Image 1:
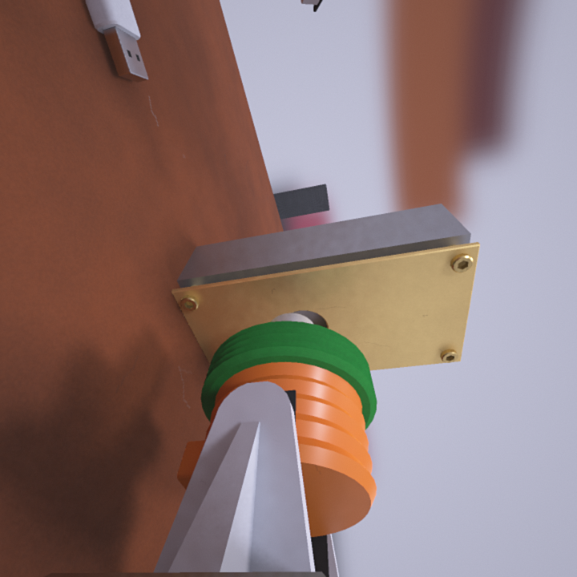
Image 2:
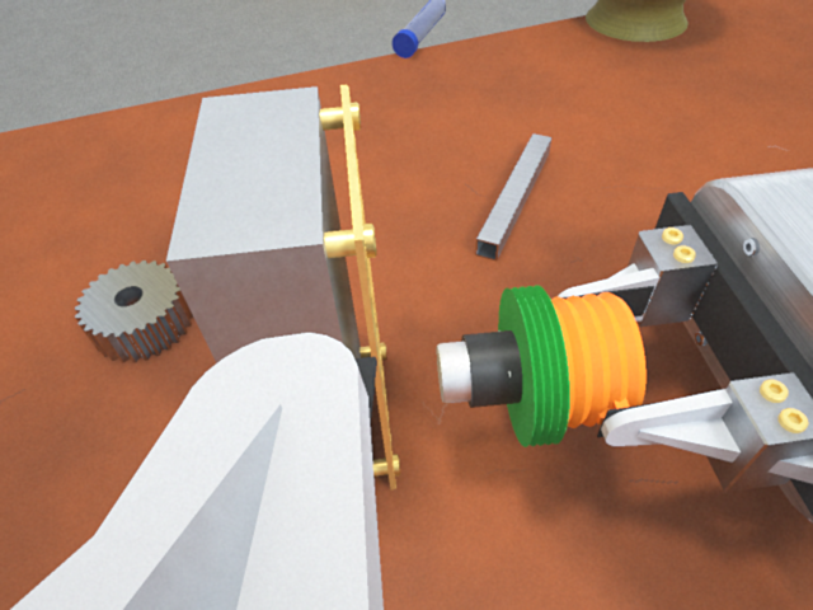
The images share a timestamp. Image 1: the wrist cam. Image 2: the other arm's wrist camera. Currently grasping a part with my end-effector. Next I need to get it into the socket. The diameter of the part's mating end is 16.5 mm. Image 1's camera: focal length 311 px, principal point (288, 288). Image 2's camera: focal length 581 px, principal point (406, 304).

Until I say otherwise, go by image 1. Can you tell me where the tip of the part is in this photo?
(291, 331)

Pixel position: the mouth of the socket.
(303, 329)

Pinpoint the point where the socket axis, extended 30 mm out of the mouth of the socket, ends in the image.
(303, 395)

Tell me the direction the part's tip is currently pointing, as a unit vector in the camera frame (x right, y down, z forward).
[0.04, -0.56, 0.83]

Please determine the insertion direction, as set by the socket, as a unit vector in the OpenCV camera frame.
[0.04, -0.59, 0.81]

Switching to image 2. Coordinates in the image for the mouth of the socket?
(378, 336)

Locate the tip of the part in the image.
(439, 373)

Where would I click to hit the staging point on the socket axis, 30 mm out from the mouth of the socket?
(480, 324)

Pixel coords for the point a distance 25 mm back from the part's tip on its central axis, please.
(529, 364)

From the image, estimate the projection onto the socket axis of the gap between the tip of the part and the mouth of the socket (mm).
15.8

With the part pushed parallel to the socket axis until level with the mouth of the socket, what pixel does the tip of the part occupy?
(383, 380)

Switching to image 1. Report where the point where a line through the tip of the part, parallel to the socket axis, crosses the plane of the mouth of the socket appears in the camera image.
(292, 301)

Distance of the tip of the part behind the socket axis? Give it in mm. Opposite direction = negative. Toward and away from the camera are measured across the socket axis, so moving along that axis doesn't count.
-13.9

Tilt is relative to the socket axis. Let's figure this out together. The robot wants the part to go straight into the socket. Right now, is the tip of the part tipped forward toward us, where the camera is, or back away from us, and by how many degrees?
Back away from us, 2.0 degrees.

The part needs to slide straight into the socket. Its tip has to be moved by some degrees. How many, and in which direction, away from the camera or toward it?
2.0 degrees, toward the camera.

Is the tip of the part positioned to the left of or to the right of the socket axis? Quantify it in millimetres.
4.3 mm left

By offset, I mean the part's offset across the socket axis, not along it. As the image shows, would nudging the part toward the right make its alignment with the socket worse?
No

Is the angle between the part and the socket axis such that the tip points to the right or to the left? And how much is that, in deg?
0.1 degrees right

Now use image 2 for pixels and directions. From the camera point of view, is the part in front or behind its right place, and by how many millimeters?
In front, 7.4 mm
